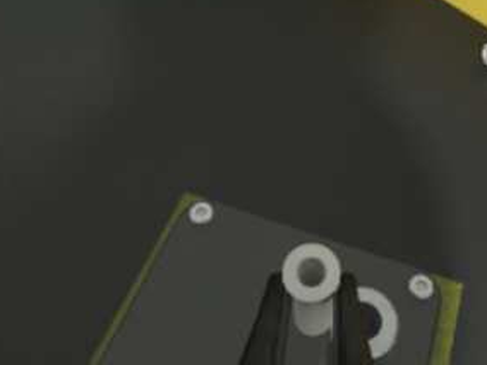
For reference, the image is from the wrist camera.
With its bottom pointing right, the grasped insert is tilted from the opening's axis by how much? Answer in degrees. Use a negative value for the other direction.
+3
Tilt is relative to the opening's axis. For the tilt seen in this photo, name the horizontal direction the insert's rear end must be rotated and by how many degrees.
Right, 3°
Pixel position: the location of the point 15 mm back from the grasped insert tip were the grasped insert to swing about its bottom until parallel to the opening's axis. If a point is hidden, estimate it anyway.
(318, 270)
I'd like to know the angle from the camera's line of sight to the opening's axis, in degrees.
26°
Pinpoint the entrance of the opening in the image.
(362, 320)
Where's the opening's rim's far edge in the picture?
(365, 301)
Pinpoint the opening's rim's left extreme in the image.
(343, 316)
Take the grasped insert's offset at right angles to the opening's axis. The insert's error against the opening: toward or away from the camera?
Toward
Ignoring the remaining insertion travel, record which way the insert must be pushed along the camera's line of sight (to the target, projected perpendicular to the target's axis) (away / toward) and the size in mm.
Away, 1.9 mm
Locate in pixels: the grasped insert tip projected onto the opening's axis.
(364, 314)
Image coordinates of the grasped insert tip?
(313, 315)
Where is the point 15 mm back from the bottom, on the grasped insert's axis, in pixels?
(311, 280)
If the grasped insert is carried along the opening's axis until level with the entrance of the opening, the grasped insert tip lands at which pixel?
(312, 321)
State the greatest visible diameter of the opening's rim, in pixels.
41 px
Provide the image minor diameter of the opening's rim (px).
38 px
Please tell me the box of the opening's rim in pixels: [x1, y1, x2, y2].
[343, 301, 382, 340]
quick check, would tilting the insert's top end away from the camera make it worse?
no
